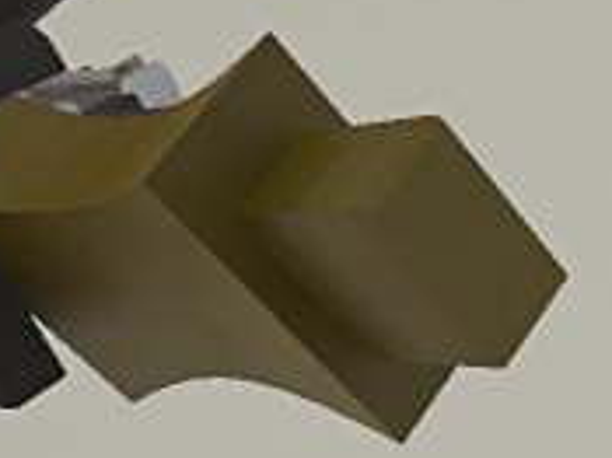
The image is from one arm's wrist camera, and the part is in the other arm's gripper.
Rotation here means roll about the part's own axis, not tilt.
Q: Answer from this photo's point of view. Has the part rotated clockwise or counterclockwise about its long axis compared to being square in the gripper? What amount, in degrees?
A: counterclockwise, 17 deg

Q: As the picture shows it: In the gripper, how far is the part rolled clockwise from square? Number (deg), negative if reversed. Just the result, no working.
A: -17

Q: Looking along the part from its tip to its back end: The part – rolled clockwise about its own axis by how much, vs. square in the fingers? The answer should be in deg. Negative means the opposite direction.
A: -17

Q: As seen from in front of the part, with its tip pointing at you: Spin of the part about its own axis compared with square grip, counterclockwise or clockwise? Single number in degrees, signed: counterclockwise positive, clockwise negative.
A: 17
